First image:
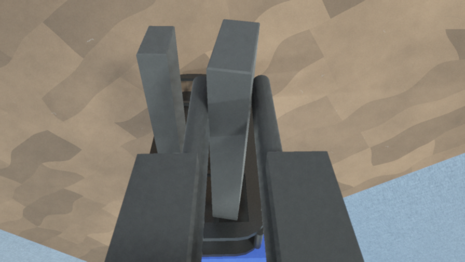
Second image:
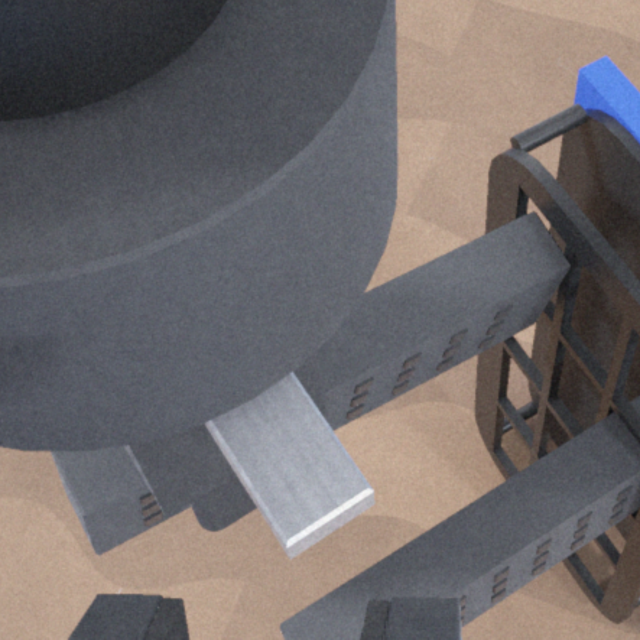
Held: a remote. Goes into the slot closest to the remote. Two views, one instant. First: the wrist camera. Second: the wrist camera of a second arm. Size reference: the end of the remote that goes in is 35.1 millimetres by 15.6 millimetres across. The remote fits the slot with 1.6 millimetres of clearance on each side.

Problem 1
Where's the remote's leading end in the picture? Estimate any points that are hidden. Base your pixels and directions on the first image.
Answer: [229, 194]
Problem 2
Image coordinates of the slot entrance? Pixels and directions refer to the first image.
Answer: [233, 196]
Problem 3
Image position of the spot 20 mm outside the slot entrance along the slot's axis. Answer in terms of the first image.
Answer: [233, 177]
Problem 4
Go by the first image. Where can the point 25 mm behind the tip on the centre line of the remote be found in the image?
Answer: [230, 173]
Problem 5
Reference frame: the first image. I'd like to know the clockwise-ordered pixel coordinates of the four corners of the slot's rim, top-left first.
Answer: [219, 173], [245, 173], [248, 221], [219, 222]
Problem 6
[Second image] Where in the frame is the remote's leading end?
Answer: [536, 269]
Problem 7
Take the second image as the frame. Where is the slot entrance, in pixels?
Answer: [536, 256]
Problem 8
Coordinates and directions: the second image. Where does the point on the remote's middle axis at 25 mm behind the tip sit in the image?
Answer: [448, 313]
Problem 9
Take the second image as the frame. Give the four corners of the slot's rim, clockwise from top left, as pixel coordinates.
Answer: [518, 184], [565, 243], [552, 323], [510, 268]
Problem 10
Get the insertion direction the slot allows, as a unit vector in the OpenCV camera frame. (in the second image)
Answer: [0.82, -0.45, 0.35]
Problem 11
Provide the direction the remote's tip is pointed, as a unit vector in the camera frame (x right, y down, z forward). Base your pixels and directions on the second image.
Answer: [0.81, -0.39, 0.43]
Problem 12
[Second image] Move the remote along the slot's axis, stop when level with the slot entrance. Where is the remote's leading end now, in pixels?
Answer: [542, 265]
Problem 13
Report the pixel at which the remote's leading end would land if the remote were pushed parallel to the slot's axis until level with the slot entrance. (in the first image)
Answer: [229, 195]
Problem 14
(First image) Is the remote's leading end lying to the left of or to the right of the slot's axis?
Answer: left
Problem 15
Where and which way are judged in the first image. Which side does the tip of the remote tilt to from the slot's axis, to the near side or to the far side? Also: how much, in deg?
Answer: 5 deg to the far side
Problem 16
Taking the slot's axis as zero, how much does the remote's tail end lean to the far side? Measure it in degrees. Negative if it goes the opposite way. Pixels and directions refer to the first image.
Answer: -5
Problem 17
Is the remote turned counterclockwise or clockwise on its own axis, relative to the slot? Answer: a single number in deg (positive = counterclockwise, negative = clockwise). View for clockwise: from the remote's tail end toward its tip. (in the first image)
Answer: -10
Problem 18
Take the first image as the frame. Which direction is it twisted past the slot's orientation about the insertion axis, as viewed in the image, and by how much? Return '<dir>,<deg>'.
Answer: clockwise,10
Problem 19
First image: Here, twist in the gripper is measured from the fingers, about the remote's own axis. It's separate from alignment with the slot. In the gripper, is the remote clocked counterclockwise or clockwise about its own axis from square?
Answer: clockwise
